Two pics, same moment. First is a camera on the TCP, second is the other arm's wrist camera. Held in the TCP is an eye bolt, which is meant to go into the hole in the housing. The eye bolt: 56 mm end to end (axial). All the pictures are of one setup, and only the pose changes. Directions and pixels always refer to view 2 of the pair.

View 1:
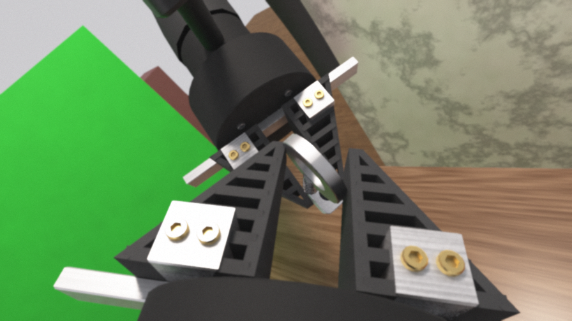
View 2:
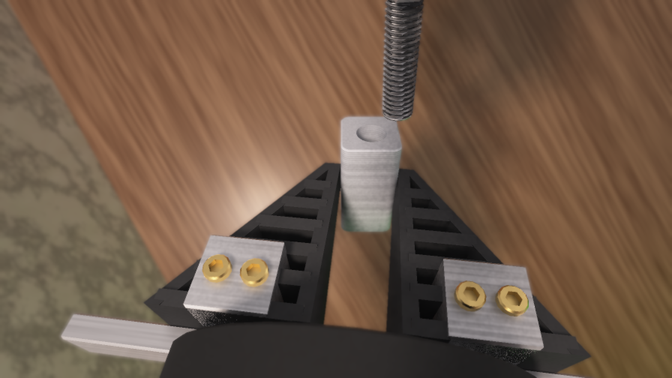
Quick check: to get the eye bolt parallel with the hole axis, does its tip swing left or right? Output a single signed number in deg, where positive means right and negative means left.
-3.0
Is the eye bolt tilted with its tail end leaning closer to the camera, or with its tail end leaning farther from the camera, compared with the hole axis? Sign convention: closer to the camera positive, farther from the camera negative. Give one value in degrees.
2.8
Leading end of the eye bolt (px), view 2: x=397, y=113
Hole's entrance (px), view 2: x=371, y=133
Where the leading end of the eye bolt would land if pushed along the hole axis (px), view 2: x=392, y=148

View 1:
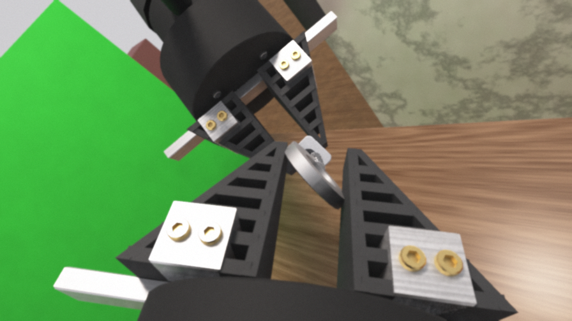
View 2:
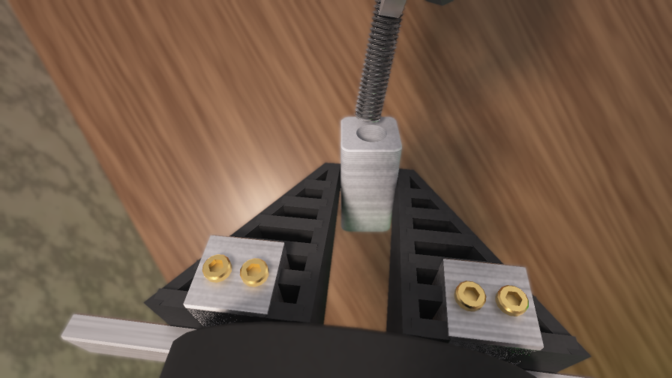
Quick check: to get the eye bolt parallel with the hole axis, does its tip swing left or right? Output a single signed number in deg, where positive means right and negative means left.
7.3
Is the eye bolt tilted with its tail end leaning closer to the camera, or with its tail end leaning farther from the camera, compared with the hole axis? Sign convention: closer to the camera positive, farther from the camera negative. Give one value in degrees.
-8.5
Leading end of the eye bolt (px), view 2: x=367, y=117
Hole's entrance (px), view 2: x=371, y=133
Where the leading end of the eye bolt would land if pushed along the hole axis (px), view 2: x=366, y=126

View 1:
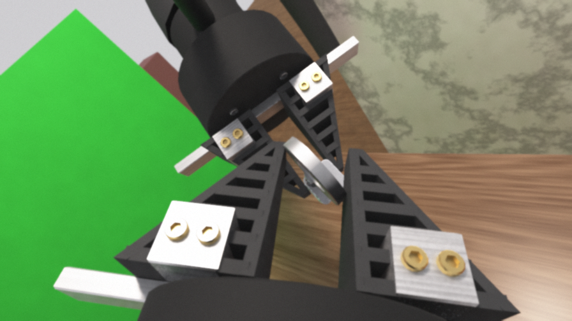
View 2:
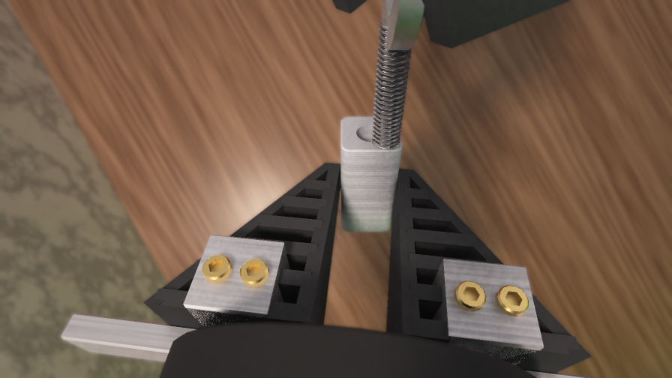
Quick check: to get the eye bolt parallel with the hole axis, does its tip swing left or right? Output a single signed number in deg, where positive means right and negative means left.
-0.3
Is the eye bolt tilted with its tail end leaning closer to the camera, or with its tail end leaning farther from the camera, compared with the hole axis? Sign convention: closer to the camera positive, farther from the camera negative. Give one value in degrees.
0.3
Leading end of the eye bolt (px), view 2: x=385, y=141
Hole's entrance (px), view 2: x=371, y=133
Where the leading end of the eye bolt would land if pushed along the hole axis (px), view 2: x=385, y=142

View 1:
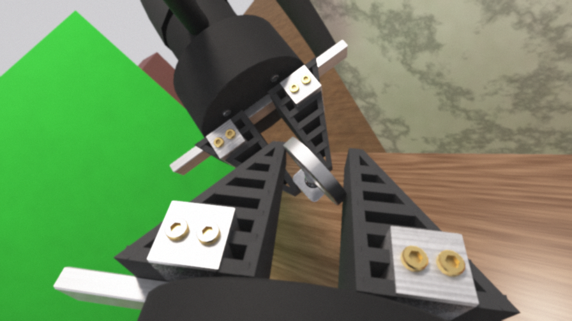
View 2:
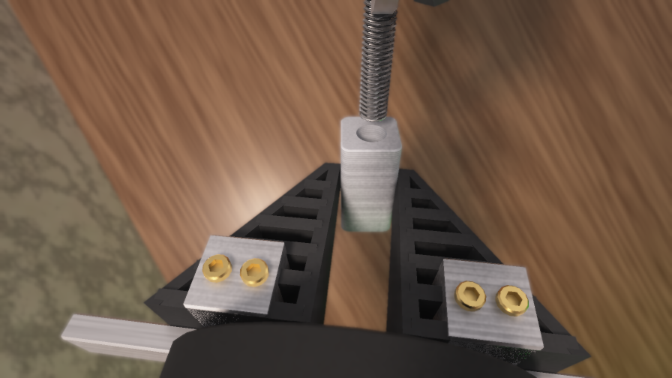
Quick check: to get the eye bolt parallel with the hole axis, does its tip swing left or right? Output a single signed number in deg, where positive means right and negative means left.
0.0
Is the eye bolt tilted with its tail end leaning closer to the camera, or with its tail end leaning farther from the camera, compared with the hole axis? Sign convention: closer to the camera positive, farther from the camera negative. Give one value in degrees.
0.0
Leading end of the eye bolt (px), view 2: x=372, y=114
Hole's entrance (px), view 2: x=371, y=133
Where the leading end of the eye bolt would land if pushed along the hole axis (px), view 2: x=371, y=133

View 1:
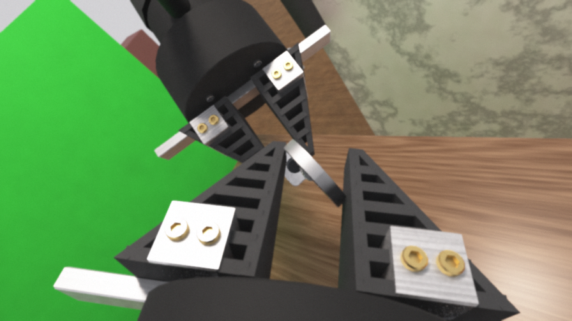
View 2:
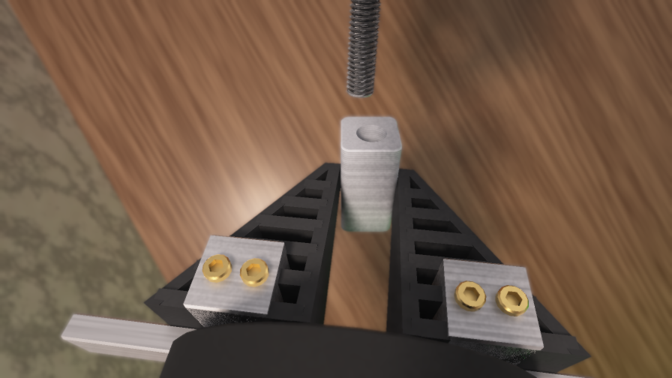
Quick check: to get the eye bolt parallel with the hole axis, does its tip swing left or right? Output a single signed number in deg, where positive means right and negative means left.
1.0
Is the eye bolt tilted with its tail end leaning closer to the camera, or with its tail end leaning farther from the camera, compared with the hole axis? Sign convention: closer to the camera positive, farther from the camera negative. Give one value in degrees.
-5.2
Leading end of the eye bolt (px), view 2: x=359, y=92
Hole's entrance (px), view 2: x=371, y=133
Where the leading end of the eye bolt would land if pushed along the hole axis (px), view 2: x=358, y=121
